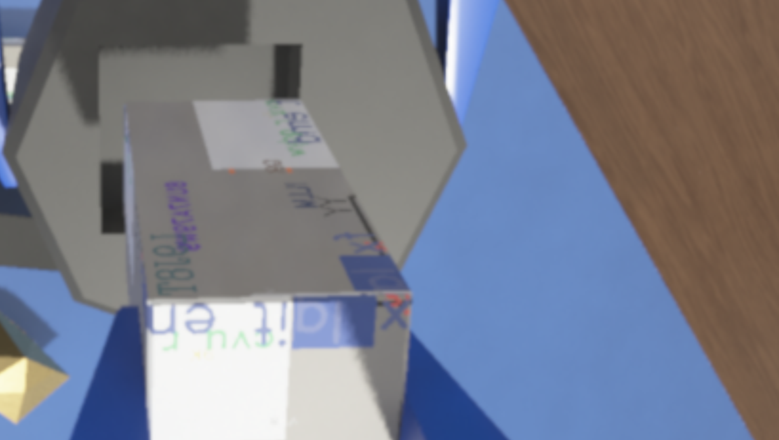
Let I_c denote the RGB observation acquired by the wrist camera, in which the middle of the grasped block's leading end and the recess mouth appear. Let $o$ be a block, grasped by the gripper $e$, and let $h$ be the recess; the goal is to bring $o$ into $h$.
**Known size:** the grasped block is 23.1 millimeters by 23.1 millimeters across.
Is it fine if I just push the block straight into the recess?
Yes. It's lined up and straight, so slide it straight in.
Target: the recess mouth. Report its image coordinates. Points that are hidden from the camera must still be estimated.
(199, 141)
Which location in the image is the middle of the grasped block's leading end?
(210, 181)
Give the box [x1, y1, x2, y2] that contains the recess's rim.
[98, 43, 302, 234]
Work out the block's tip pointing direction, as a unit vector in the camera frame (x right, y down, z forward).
[-0.06, -0.33, 0.94]
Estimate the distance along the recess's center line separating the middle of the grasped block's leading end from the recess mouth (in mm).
16.3
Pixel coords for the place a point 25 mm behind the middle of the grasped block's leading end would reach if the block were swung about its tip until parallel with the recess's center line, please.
(233, 261)
